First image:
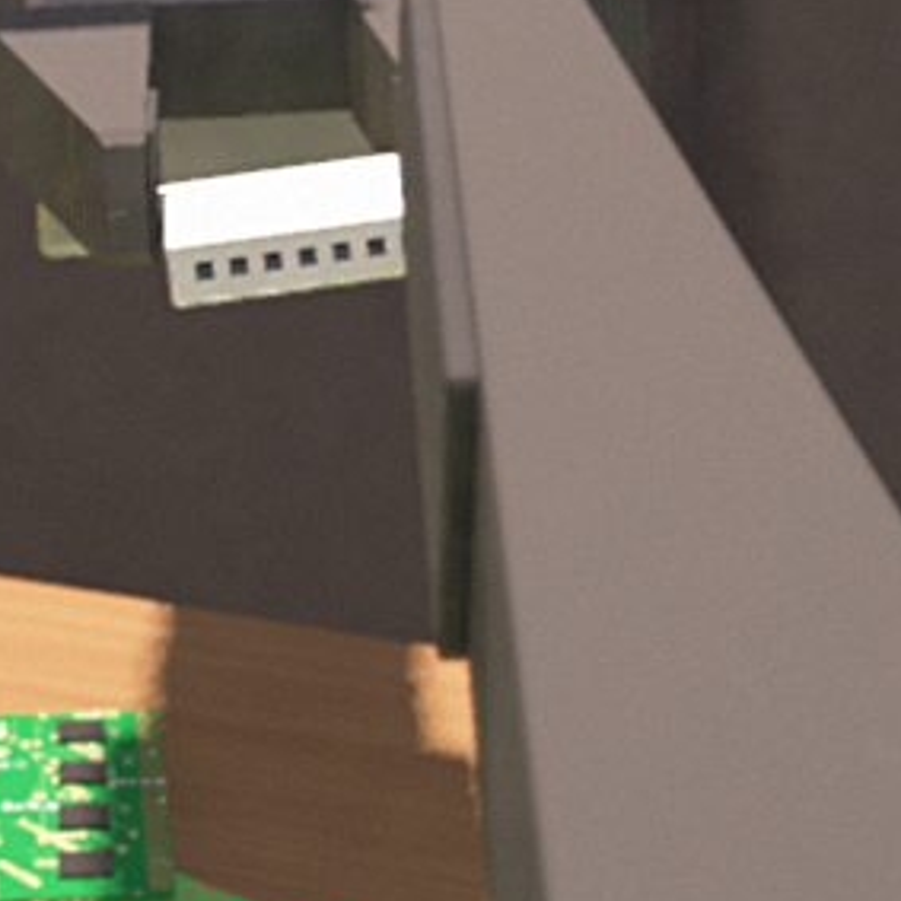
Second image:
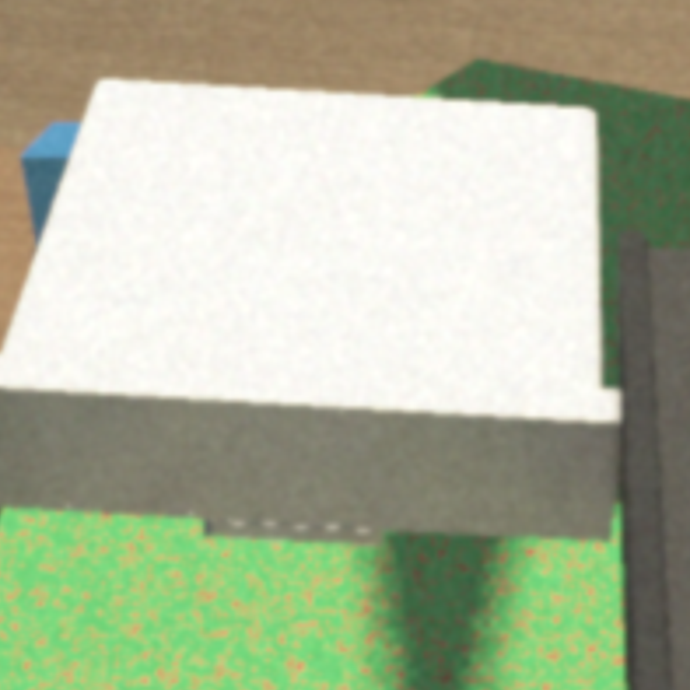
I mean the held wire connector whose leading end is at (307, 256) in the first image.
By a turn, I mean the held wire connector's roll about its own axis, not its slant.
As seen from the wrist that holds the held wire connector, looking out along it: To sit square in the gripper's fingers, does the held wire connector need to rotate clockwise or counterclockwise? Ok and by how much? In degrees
Counterclockwise, 5 deg
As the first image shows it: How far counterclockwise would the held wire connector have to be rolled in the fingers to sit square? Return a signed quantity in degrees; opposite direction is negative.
-5
